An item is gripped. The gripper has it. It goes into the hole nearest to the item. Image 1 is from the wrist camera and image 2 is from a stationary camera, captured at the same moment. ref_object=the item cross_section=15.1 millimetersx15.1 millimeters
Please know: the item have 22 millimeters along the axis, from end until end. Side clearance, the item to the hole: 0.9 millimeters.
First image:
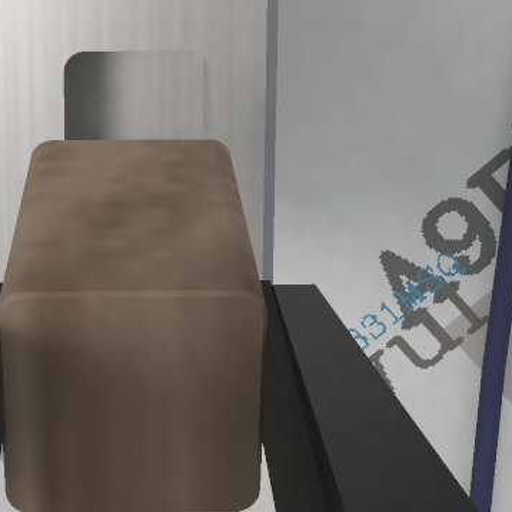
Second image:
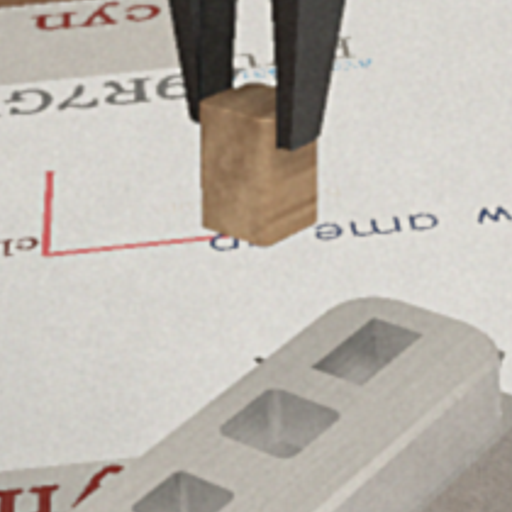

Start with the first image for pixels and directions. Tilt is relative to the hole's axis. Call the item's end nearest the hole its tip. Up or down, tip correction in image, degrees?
Down 9°
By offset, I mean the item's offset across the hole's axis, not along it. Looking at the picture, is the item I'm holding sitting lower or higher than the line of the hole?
higher
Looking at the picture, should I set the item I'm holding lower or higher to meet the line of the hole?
lower
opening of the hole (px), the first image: (136, 122)
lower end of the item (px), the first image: (131, 228)
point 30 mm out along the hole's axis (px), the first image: (136, 197)
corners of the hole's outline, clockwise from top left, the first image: (63, 51), (209, 50), (208, 192), (65, 192)
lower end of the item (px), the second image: (259, 224)
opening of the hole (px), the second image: (279, 422)
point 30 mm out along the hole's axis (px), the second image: (265, 278)
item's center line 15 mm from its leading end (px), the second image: (259, 141)
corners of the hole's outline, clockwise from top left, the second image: (213, 431), (271, 385), (345, 413), (288, 462)
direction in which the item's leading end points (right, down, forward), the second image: [0.00, 0.96, 0.29]
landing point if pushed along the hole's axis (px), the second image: (278, 425)
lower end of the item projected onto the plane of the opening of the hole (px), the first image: (133, 115)
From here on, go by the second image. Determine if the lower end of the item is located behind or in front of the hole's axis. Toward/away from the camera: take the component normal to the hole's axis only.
in front
